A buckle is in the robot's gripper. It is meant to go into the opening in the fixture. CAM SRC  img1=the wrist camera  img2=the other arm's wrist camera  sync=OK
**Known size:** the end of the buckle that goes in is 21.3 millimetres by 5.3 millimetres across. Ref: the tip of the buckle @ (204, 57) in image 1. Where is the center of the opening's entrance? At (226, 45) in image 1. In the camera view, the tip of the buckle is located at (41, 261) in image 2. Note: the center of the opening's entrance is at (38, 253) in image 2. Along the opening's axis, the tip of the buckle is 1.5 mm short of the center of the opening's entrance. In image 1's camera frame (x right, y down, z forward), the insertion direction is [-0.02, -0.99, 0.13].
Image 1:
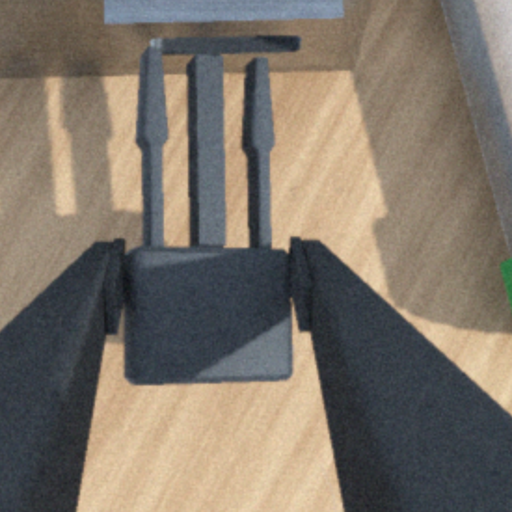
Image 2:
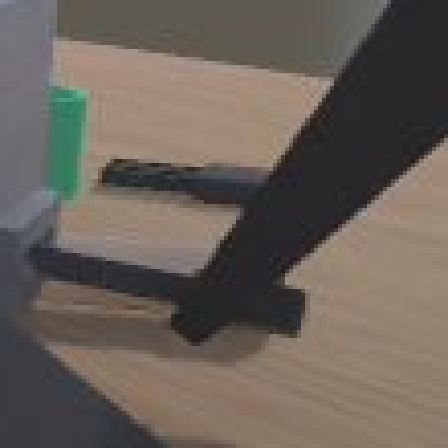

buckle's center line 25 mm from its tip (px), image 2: (167, 287)
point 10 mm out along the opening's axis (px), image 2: (87, 259)
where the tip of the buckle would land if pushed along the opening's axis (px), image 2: (34, 260)
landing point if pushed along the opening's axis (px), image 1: (204, 47)

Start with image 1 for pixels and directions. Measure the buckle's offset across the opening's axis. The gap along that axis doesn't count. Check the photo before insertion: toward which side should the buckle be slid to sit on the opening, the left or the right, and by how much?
The right, 3 mm

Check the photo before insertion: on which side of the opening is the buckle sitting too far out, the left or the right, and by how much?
The left, 3 mm

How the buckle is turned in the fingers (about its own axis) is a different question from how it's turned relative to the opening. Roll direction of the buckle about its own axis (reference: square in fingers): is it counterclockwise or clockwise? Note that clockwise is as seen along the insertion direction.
clockwise

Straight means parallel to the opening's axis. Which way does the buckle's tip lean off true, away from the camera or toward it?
Toward

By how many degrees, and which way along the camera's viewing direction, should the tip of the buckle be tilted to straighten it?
4° away from the camera

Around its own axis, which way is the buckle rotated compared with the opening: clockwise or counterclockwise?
clockwise
